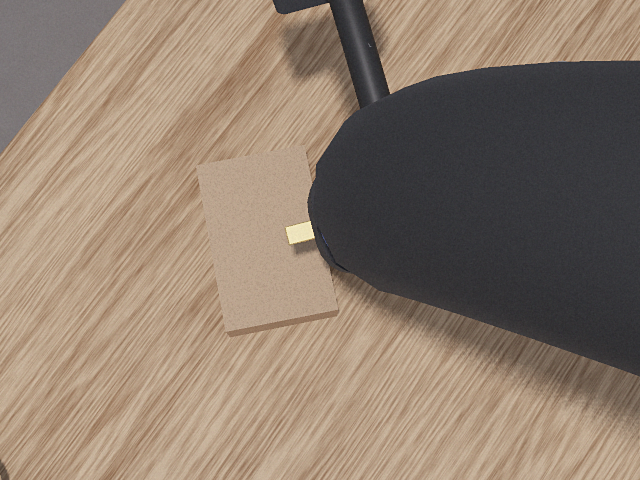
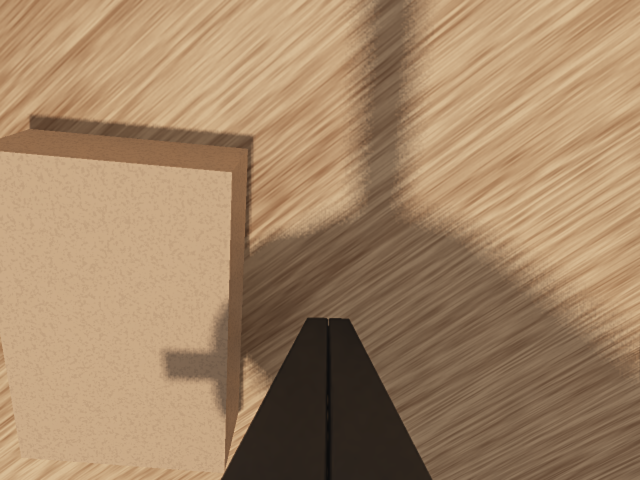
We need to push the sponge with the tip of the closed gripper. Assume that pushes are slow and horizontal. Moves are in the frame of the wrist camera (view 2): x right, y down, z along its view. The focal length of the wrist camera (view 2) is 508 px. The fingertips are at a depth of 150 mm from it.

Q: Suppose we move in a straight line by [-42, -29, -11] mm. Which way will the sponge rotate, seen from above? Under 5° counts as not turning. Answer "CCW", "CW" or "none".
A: CCW

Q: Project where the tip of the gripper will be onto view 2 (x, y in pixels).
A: [175, 230]

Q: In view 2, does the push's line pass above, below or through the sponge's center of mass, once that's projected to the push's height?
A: Above it
